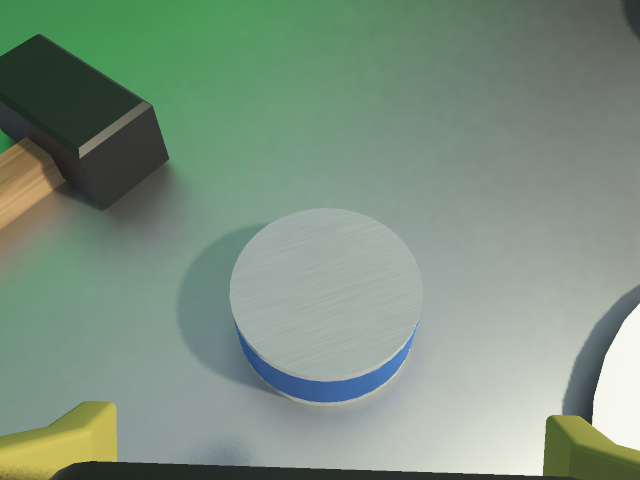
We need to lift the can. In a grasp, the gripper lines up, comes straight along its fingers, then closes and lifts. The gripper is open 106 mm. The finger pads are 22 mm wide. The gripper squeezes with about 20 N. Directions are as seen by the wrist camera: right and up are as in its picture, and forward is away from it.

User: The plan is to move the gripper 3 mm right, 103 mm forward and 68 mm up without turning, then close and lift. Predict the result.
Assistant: The fingers miss it, and close on air.
